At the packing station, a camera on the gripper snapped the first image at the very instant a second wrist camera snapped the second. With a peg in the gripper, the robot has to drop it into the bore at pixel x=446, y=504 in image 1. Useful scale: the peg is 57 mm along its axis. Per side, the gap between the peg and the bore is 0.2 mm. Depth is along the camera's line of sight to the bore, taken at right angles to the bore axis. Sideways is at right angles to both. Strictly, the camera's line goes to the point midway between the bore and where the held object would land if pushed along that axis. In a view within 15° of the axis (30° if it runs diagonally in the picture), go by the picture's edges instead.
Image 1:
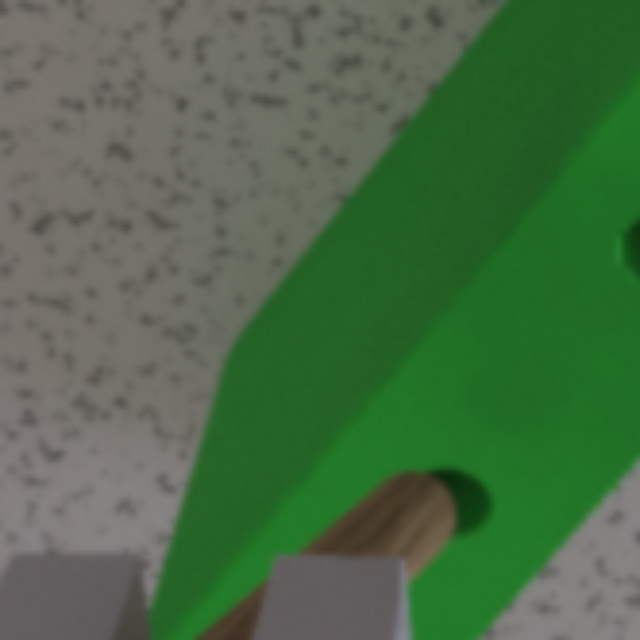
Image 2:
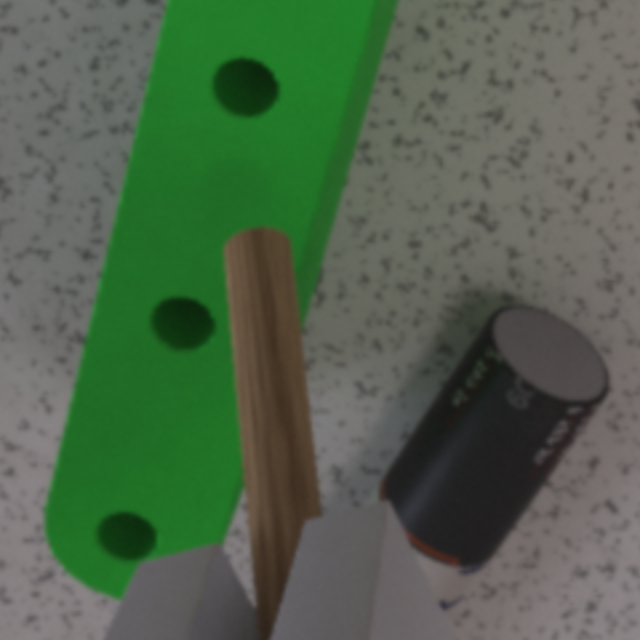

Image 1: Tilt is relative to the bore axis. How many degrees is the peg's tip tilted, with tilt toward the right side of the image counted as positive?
12°
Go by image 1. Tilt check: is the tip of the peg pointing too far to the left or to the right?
right
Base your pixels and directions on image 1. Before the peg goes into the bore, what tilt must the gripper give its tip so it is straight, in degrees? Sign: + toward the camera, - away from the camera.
+26°
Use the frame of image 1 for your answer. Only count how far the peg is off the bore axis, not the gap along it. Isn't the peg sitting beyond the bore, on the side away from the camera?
No
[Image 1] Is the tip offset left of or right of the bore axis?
Left
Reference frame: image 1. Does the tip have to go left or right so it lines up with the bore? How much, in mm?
2.4 mm right
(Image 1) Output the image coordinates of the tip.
[412, 515]
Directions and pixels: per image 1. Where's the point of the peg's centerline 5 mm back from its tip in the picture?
[393, 532]
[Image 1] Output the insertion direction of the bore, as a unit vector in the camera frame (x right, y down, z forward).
[0.02, -0.44, 0.90]
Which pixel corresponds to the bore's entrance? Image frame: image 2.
[245, 88]
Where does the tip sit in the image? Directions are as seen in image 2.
[257, 246]
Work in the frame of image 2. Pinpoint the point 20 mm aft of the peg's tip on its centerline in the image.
[275, 425]
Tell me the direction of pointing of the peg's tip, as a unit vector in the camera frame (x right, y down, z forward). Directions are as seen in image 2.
[-0.23, -0.71, 0.66]
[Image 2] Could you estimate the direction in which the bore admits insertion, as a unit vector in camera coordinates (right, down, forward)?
[0.03, -0.38, 0.92]
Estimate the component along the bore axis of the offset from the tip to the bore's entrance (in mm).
13.7
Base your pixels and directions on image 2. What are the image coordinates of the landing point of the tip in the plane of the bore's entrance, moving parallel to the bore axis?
[287, 178]
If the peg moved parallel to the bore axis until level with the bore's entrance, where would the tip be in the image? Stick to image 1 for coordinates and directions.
[436, 392]
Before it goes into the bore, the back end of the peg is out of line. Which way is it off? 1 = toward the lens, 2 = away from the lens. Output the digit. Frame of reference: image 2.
2
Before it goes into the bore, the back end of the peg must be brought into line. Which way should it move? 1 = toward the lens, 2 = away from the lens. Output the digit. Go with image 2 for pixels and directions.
1
